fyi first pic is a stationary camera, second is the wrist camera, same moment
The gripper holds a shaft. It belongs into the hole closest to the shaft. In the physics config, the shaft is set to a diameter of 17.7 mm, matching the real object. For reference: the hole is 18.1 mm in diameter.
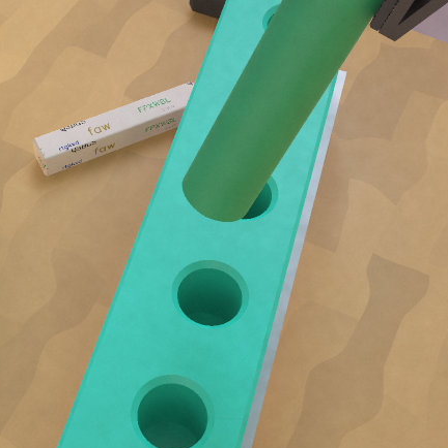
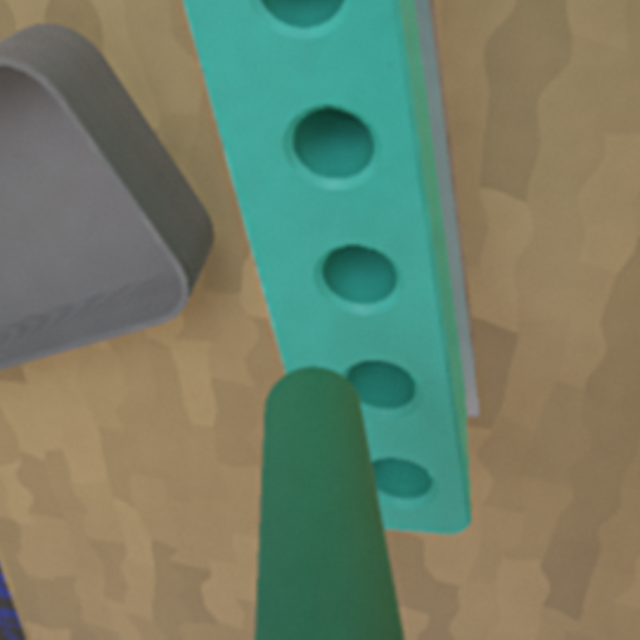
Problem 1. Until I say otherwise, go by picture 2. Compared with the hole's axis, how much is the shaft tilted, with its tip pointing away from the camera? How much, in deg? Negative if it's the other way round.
+19
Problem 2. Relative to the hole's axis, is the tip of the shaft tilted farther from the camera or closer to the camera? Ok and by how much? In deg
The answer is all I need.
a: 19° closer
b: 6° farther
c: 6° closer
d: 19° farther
d
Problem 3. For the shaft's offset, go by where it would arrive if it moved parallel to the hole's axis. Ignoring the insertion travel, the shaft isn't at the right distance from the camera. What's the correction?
Move it farther from the camera.
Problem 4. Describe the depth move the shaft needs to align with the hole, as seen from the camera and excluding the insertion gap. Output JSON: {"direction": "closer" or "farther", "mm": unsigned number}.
{"direction": "farther", "mm": 4}
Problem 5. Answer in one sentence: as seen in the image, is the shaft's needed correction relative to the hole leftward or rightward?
Its needed correction is rightward.
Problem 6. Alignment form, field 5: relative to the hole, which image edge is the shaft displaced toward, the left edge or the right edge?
Left edge
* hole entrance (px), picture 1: (210, 293)
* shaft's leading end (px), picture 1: (213, 197)
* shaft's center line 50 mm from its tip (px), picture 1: (305, 44)
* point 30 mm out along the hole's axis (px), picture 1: (219, 236)
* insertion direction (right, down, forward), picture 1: [0.00, 0.60, 0.80]
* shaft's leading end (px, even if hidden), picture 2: (312, 407)
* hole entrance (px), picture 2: (358, 280)
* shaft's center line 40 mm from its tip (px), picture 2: (327, 622)
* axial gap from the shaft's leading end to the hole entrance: 39 mm
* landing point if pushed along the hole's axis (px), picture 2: (339, 263)
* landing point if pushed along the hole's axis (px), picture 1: (202, 274)
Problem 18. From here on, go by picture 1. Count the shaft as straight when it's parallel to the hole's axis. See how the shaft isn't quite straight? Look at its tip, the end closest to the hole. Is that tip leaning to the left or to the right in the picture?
Left
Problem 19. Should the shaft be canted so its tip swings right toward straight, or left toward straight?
Right
